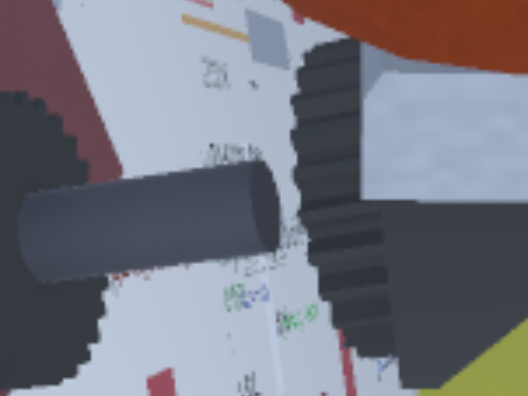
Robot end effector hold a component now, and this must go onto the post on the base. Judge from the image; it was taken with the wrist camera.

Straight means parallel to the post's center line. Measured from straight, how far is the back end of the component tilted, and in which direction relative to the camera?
2.8°, toward the camera
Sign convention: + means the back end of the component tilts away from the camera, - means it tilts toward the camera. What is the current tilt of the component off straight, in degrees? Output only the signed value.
-2.8
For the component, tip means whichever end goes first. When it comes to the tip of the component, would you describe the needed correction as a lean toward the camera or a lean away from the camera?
Toward
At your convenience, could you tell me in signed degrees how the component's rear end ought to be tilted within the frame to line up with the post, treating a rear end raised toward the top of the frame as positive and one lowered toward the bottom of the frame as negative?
-1.5°
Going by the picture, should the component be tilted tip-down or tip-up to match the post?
tip-up
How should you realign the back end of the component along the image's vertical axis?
Tilt it down
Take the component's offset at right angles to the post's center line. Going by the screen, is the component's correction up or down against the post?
The correction is up on the screen.
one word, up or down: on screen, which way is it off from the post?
down
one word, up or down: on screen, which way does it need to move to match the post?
up
